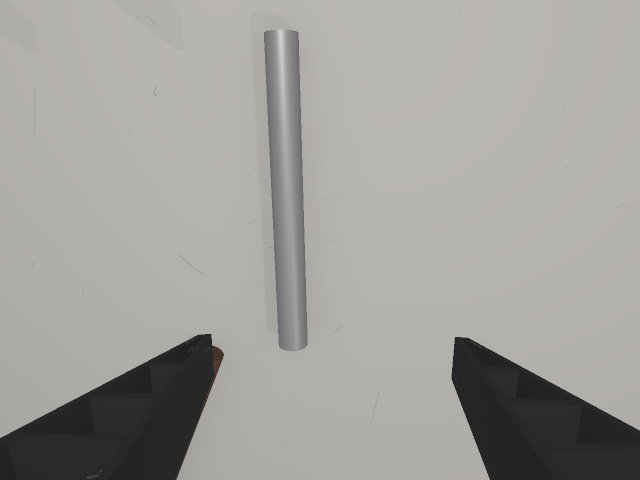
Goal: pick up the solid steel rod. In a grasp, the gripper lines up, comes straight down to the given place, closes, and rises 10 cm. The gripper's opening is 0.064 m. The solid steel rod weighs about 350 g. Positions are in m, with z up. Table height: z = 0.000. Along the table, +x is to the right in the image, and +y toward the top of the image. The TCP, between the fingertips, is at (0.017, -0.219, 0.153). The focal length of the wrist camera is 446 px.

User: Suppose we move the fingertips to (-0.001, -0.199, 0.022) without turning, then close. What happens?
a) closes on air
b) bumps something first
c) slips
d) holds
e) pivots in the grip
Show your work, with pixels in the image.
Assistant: Open fingertips: (240, 196) and (358, 197)
Their height above the table: 0.022 m
Way in: clear.
Between the pads: nothing. They close 0.004 m short of it.
Answer: a

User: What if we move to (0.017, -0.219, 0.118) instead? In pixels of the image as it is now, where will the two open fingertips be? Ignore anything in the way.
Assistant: (239, 302) and (426, 304)

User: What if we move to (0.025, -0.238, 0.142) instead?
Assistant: (252, 392) and (465, 396)
